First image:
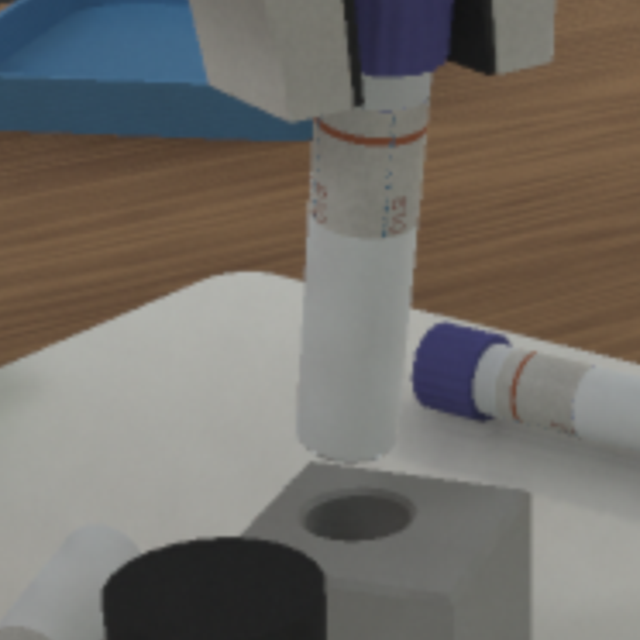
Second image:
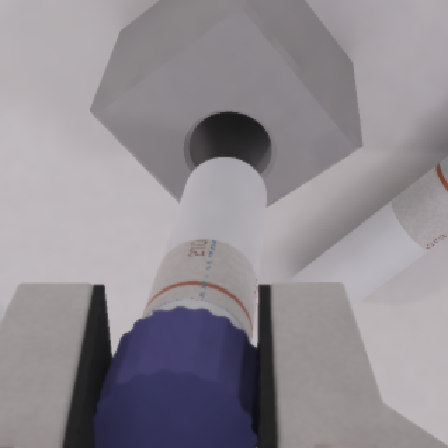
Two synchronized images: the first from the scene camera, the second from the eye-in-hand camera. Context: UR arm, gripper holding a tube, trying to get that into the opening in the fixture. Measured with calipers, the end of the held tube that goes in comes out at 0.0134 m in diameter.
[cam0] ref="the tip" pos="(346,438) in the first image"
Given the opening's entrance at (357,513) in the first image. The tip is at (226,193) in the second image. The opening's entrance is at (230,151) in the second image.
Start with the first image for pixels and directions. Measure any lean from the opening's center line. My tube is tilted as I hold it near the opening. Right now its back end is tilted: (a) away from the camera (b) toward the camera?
b
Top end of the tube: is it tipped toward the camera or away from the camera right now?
toward
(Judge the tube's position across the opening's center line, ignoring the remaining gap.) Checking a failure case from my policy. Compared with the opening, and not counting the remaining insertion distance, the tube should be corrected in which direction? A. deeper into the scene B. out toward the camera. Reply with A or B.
B
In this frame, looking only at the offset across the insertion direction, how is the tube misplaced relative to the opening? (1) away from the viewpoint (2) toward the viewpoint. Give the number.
1
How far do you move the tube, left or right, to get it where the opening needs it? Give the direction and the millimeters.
1 mm right
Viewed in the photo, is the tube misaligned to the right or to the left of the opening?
Left
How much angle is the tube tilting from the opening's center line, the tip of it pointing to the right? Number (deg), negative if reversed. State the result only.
-6
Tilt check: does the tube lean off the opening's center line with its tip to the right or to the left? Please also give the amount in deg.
left, 6°
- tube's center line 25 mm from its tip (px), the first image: (359,271)
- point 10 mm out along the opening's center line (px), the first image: (354,445)
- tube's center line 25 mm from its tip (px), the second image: (212,259)
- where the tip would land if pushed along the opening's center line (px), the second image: (229,162)
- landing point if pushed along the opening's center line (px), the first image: (350,507)
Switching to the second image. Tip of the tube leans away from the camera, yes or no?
Yes
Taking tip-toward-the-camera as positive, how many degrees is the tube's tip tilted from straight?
-10 degrees
